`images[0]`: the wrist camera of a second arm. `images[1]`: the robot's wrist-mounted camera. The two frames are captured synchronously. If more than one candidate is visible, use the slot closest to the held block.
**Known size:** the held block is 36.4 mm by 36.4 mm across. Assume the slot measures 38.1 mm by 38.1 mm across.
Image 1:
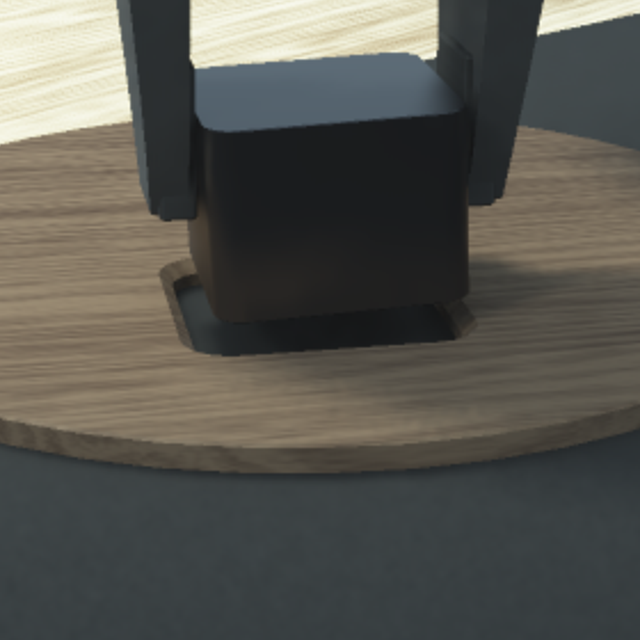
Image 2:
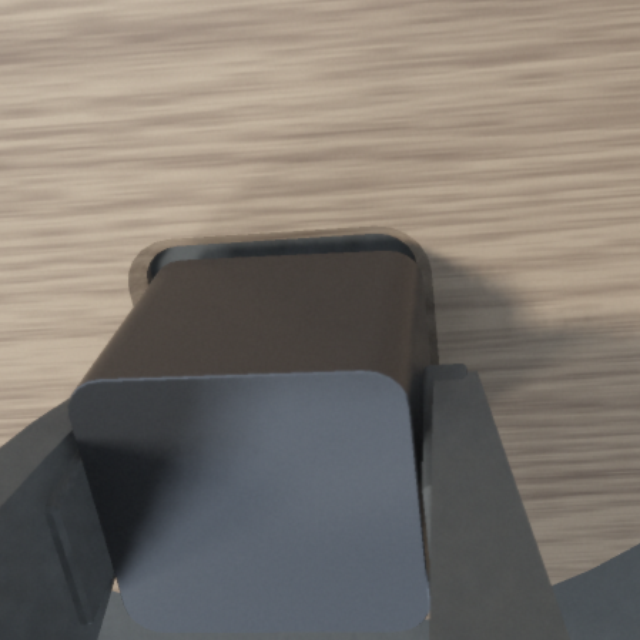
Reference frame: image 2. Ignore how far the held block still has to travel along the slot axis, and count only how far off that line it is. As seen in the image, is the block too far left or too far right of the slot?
Too far right
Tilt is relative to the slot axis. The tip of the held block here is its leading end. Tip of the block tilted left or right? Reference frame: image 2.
Right
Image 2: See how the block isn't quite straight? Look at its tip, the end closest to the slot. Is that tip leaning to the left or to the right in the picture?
Right
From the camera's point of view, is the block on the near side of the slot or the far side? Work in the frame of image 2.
The near side.
